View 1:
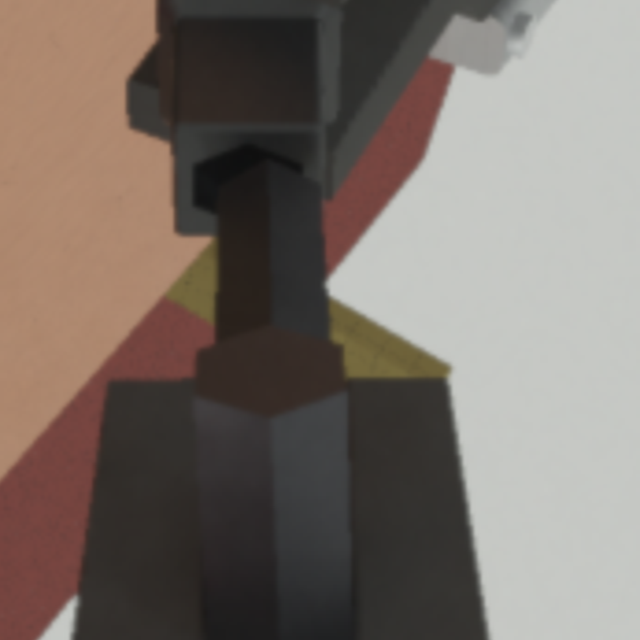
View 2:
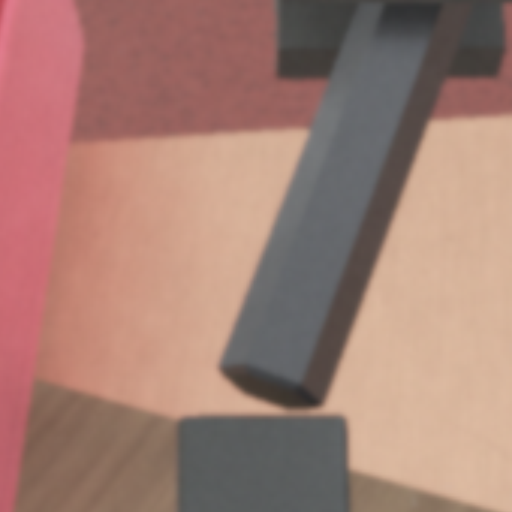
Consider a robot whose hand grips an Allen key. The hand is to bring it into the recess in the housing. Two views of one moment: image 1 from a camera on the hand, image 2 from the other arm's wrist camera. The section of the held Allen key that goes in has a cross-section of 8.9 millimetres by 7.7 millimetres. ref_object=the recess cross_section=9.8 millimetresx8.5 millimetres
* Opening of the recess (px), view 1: (248, 185)
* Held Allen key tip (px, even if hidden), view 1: (270, 208)
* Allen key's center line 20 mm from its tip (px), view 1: (273, 349)
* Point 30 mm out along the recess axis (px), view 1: (246, 521)
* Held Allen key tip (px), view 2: (268, 392)
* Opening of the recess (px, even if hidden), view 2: (262, 432)
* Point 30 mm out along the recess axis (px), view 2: (257, 81)
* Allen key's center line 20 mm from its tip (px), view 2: (353, 168)
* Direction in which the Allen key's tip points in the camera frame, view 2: [-0.34, 0.89, -0.29]
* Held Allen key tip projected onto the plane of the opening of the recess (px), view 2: (268, 426)
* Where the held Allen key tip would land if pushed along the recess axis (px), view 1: (270, 181)
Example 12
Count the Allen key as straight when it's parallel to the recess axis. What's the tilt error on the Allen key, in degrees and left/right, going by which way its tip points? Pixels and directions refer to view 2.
21° left
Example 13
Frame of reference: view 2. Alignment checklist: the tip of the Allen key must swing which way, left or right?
right
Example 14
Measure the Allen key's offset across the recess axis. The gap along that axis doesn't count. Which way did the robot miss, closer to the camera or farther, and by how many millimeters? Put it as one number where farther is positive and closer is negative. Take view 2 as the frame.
-1.7 mm
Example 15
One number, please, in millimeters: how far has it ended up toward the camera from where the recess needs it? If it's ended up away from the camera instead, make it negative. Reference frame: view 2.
+1.7 mm
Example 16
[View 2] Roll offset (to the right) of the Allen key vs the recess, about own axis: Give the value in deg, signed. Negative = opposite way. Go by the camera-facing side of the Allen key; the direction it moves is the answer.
2
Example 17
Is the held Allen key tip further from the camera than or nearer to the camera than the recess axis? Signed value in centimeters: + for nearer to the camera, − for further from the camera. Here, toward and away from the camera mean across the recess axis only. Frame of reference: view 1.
0.05
